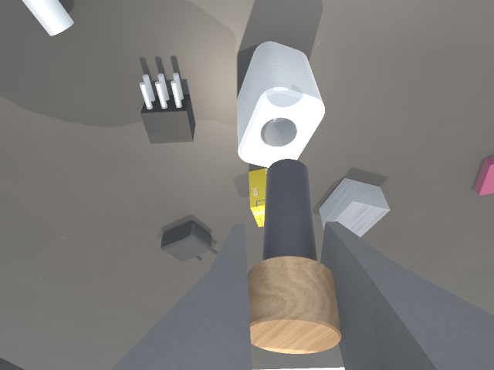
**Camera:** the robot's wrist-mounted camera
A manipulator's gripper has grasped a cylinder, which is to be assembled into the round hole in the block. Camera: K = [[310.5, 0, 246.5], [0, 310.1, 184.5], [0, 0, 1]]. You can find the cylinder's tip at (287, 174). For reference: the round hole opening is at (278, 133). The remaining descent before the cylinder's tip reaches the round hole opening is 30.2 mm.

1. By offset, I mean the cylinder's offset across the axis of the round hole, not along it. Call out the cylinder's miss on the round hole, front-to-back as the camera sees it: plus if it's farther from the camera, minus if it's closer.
-3.4 mm

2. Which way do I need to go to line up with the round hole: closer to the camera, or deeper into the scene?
Deeper into the scene.

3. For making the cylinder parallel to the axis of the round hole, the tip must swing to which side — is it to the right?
No

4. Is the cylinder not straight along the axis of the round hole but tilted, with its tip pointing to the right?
Yes

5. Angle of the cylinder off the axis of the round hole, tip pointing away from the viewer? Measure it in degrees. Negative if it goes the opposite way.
3.1

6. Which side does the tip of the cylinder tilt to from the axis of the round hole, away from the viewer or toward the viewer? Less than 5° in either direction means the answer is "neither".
neither

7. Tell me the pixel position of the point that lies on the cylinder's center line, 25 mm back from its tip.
(288, 227)

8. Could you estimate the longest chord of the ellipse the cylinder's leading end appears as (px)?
42 px

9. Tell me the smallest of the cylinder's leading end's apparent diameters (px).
31 px

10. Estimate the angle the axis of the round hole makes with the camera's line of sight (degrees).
38.2°

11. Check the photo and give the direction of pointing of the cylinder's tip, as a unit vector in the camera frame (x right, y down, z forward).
[0.08, -0.71, 0.70]

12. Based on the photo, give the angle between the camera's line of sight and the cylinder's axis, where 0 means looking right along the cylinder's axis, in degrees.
43.1°

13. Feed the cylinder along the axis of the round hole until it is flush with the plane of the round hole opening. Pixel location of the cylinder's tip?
(279, 127)
